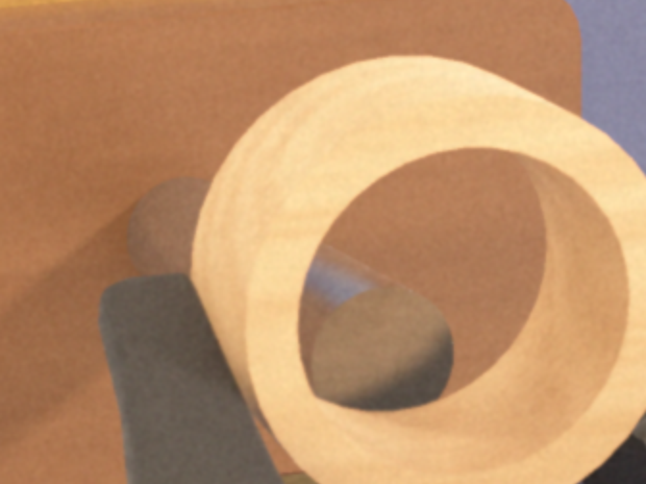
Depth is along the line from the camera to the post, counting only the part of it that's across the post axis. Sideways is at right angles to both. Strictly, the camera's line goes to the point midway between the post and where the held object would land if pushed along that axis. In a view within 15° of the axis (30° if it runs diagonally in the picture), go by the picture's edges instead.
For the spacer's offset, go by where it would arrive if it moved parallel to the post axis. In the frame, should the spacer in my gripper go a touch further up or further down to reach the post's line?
down
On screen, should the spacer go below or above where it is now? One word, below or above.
below
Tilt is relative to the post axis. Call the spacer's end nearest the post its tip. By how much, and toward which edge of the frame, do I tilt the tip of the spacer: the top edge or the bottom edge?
3° toward the bottom edge
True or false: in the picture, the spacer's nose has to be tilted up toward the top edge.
False
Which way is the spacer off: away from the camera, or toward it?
toward
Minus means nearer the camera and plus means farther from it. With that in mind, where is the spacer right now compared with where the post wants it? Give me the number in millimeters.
-7.1 mm
